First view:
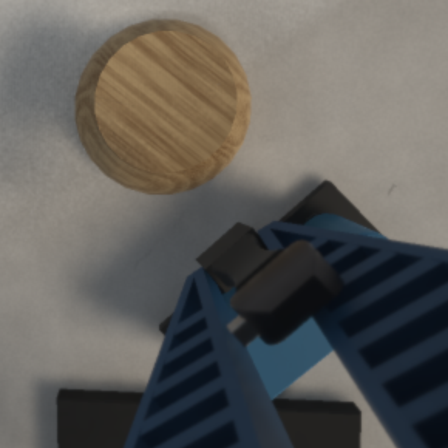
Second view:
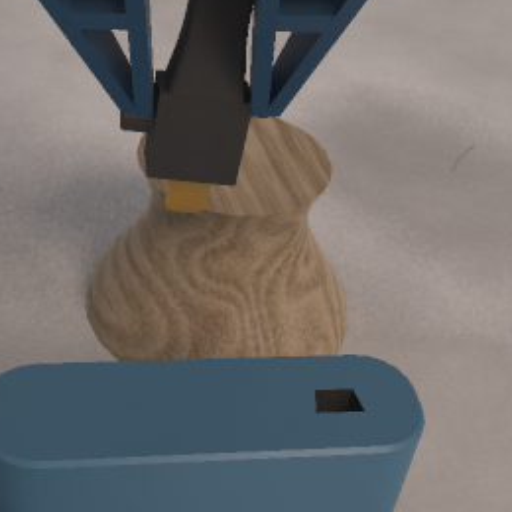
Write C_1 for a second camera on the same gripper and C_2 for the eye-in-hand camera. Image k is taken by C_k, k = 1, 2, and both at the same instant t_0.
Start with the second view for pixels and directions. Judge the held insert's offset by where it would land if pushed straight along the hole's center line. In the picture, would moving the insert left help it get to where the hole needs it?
No
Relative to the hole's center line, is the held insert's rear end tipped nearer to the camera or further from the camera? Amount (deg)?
Further, 2 deg
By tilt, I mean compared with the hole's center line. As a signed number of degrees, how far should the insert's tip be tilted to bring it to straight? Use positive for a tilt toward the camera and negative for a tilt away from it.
-2°
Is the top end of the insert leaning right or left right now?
Right
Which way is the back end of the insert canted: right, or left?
It's canted right.
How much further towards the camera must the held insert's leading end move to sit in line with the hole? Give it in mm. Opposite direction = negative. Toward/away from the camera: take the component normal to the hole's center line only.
23.2
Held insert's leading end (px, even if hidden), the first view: (220, 247)
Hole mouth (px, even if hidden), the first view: (360, 281)
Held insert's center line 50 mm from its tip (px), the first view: (300, 302)
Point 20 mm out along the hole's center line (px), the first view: (400, 309)
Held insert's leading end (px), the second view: (182, 206)
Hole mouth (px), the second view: (337, 400)
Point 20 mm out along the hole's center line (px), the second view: (370, 273)
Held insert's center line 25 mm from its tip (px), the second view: (216, 25)
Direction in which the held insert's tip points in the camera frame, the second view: [-0.19, 0.67, 0.72]
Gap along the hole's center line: 9.1 mm
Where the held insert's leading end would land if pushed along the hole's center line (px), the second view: (178, 261)
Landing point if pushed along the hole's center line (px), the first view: (215, 239)
